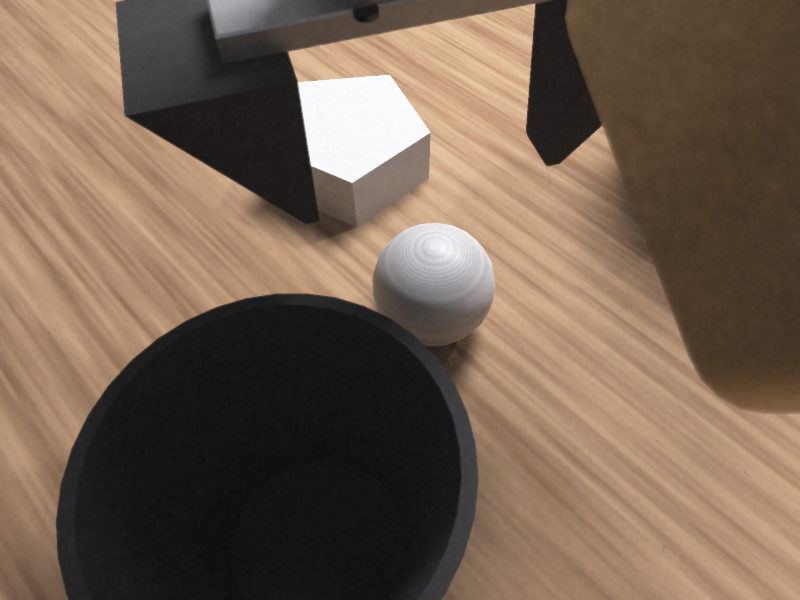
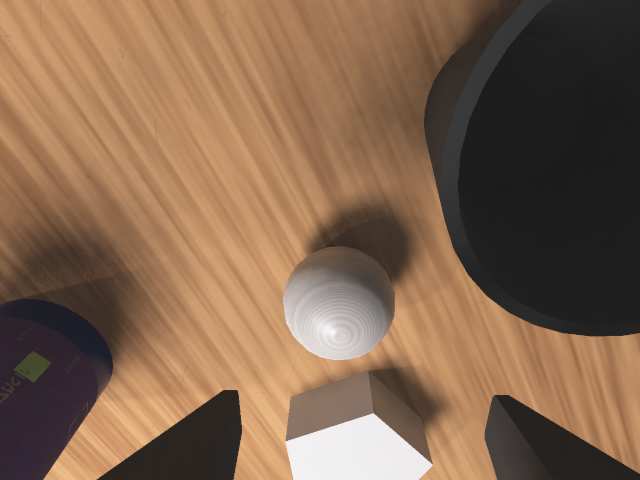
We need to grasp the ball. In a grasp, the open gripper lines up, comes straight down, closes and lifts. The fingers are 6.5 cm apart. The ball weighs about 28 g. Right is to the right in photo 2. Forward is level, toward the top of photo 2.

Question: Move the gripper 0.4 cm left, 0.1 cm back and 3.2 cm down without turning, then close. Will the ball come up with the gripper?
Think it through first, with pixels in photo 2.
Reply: Open fingertips: [248, 339] and [442, 342]
Their height above the table: 5.2 cm
Way in: clear.
Between the pads: nothing. They close 0.7 cm short of it.
Answer: No.

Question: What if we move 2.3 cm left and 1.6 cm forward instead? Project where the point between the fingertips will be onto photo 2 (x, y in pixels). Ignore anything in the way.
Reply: [275, 363]
